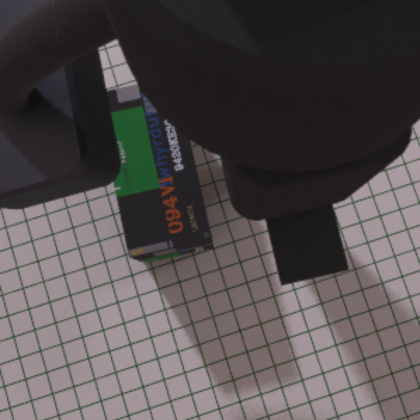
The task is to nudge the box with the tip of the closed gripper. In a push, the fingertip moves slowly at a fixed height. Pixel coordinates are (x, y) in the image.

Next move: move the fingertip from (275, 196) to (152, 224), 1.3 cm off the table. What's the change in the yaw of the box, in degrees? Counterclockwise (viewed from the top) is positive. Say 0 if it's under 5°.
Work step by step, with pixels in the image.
In the image, it goes mostly left.
The center of mass is at (158, 176). Projected to the push's height, it's at (161, 181).
The push's line passes below the center of mass.
Pushing left, below the center of mass, turns it clockwise.
Answer: -42
